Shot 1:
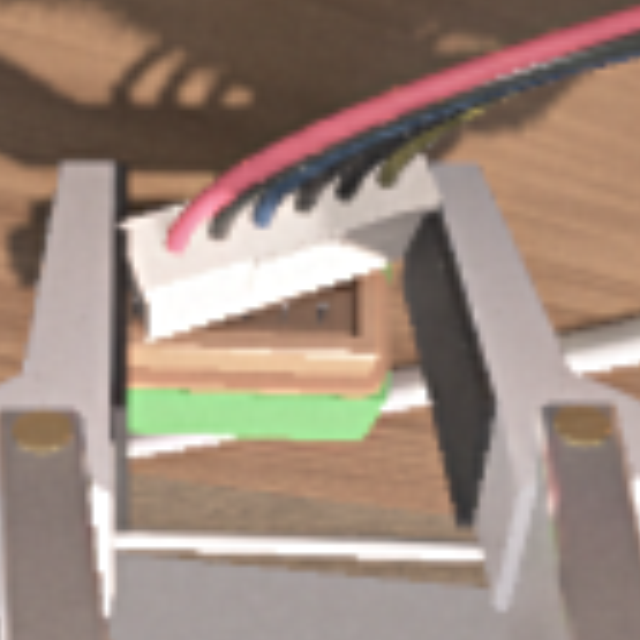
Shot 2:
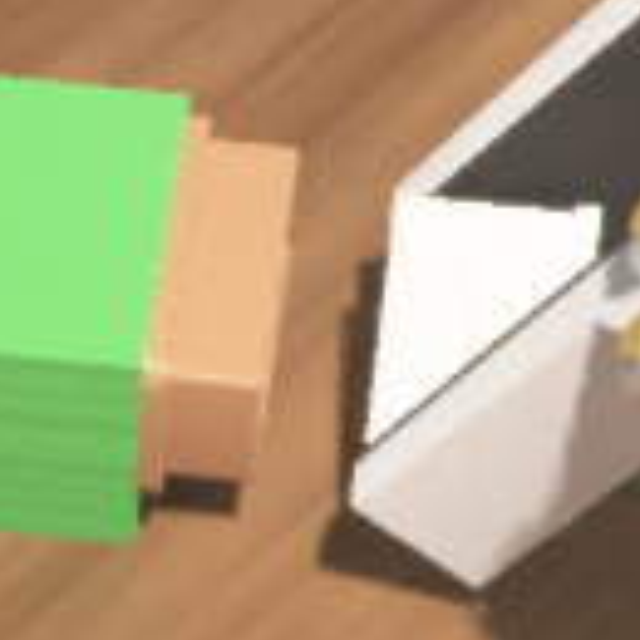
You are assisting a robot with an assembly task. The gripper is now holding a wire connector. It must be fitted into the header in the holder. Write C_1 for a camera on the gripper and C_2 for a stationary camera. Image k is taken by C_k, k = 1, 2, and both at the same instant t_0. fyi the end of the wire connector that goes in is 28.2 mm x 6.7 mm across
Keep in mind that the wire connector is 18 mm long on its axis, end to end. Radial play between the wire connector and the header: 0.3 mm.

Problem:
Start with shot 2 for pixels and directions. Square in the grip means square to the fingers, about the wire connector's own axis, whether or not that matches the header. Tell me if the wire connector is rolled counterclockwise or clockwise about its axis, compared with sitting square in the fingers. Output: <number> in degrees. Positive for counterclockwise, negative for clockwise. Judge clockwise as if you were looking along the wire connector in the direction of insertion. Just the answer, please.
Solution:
18

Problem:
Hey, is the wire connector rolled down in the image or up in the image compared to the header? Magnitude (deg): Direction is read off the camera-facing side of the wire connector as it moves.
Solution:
down, 21 degrees

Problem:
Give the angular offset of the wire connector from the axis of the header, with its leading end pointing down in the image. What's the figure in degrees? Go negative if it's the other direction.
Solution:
0

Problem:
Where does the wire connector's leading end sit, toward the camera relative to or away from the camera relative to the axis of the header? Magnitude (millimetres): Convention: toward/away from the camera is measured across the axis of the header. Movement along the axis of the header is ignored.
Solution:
toward, 2.2 mm

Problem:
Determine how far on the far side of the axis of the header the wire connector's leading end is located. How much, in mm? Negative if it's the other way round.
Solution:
-2.2

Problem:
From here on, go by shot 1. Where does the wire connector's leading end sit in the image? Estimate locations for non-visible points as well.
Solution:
(266, 271)

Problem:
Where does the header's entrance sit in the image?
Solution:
(230, 299)

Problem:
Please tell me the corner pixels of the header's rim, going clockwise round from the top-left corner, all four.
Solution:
(101, 262), (360, 272), (360, 336), (97, 325)

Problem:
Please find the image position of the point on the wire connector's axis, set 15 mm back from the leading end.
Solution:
(279, 223)

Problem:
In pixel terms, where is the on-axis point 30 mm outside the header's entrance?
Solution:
(249, 205)

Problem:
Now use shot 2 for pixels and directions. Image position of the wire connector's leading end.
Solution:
(378, 350)

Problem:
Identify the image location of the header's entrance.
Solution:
(277, 314)

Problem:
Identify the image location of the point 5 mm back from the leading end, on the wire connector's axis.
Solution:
(434, 356)

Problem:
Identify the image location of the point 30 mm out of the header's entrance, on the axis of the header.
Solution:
(611, 348)

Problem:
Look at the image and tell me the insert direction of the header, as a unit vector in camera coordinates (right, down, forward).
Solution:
[-0.99, -0.11, 0.06]

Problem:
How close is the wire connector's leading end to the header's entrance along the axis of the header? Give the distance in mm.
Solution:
9.5 mm

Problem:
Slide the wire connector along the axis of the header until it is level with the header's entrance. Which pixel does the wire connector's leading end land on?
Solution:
(273, 340)

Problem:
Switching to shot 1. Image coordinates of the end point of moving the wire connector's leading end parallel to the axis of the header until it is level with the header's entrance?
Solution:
(259, 297)

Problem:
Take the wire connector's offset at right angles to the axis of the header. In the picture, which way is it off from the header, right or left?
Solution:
right

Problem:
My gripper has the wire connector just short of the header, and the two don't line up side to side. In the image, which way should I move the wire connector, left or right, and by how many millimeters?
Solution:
Left, 3.1 mm

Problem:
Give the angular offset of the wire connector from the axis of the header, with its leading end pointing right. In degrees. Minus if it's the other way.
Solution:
0
